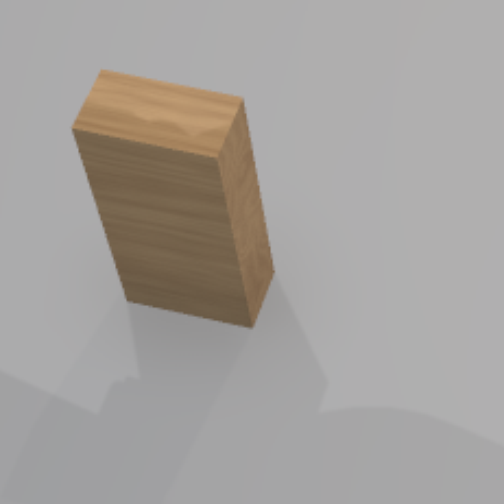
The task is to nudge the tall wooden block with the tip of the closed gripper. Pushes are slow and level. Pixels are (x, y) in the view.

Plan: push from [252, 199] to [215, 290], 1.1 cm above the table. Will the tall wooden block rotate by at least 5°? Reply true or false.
true
